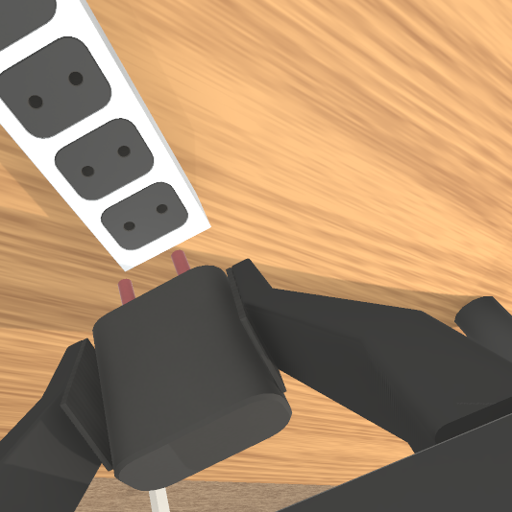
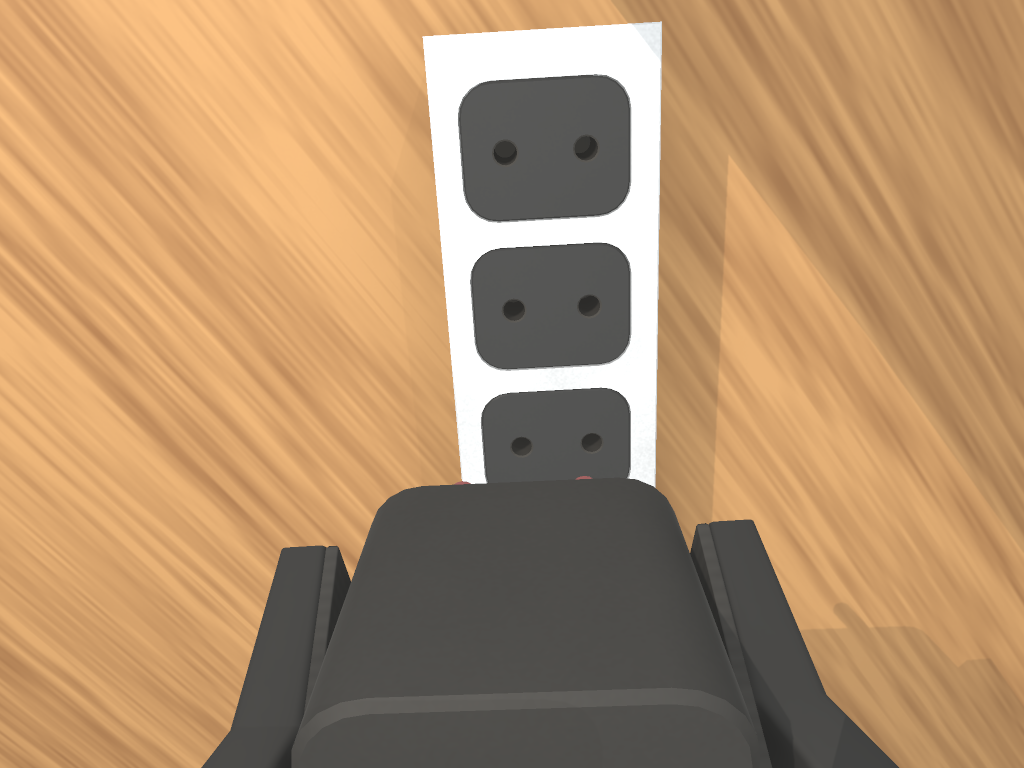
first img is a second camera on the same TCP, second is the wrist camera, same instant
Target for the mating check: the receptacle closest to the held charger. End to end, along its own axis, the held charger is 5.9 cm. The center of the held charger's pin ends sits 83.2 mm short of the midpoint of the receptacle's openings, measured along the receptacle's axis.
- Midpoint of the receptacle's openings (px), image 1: x=105, y=161
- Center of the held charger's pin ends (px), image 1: x=150, y=268
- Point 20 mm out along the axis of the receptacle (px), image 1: x=110, y=185
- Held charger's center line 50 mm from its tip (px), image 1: x=195, y=413
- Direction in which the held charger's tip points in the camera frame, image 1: [-0.26, -0.63, 0.73]
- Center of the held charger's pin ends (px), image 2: x=523, y=489
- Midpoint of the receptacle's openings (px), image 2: x=551, y=308
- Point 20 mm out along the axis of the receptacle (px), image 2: x=557, y=333
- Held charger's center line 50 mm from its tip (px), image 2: x=524, y=725
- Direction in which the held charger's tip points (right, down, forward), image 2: [0.02, -0.34, 0.94]
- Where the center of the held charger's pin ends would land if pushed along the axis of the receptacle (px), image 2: x=514, y=328
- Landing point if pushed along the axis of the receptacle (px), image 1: x=118, y=143
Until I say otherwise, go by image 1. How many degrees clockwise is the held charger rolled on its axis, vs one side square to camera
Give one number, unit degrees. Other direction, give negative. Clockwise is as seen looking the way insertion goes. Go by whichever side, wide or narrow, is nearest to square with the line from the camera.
-16
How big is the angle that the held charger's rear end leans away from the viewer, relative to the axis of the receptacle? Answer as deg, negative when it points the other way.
2
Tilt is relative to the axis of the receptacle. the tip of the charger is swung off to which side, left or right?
left
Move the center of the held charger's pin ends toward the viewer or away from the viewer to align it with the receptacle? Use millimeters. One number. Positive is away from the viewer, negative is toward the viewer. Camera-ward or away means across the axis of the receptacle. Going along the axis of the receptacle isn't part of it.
8
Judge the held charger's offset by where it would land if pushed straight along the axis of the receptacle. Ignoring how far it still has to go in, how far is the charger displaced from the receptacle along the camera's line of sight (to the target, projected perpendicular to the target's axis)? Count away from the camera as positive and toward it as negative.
-8 mm
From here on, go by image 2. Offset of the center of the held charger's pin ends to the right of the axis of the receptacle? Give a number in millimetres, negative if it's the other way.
-10
